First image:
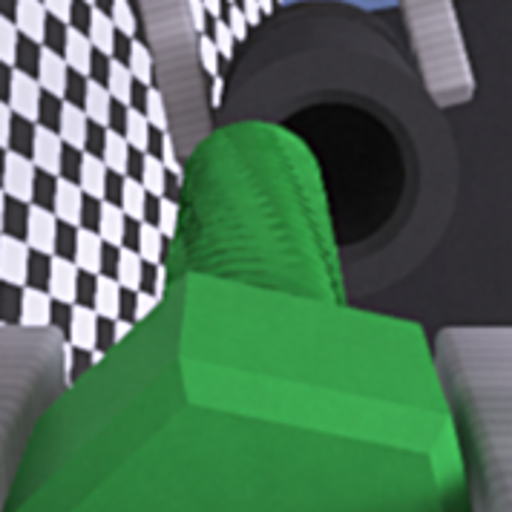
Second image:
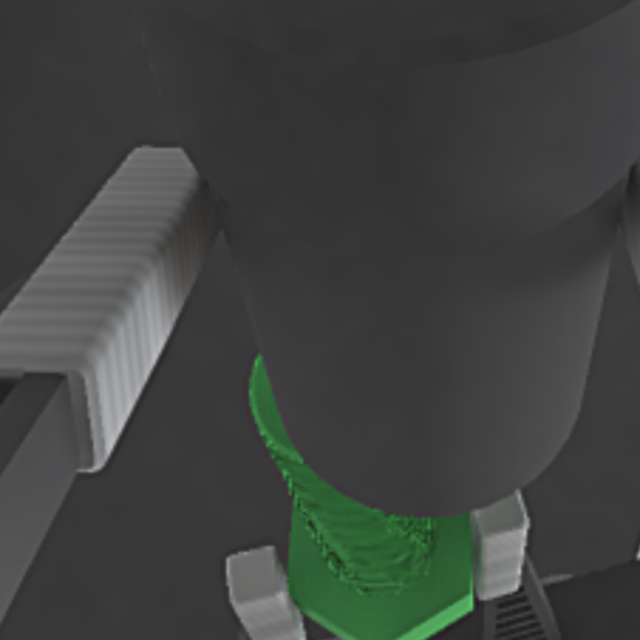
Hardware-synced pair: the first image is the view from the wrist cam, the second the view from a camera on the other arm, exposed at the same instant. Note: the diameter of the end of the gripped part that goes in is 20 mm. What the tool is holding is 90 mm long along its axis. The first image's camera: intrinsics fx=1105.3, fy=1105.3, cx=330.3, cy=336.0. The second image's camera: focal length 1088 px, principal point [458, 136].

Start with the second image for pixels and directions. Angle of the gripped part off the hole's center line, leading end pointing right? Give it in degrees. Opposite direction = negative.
-1.8
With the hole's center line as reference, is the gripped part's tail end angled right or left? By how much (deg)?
right, 1.8 degrees
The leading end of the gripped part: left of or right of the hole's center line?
left
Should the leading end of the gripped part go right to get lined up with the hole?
yes
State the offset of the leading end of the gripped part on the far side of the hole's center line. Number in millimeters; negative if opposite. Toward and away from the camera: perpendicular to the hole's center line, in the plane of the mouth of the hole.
0
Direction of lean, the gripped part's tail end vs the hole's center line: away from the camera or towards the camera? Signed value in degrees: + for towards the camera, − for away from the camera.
-4.7
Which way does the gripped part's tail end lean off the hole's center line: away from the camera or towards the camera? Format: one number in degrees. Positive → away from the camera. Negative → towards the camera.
4.7
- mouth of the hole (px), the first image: [331, 179]
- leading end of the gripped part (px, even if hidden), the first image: [250, 188]
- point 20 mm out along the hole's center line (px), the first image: [336, 216]
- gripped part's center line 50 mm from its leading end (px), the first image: [253, 343]
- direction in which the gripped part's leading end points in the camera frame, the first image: [-0.07, -0.43, 0.90]
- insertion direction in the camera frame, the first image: [-0.03, -0.36, 0.93]
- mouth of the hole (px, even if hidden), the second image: [429, 361]
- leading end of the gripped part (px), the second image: [332, 380]
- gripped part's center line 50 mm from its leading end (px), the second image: [369, 499]
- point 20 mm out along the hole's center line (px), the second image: [432, 432]
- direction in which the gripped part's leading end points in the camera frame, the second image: [-0.02, -0.55, -0.83]
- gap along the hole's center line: 1 mm
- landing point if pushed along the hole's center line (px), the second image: [331, 376]
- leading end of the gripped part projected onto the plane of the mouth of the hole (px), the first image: [251, 186]
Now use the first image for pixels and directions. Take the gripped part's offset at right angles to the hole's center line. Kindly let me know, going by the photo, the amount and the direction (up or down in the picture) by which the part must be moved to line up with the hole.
Up, 1 mm
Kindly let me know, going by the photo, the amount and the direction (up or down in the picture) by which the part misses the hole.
Down, 1 mm
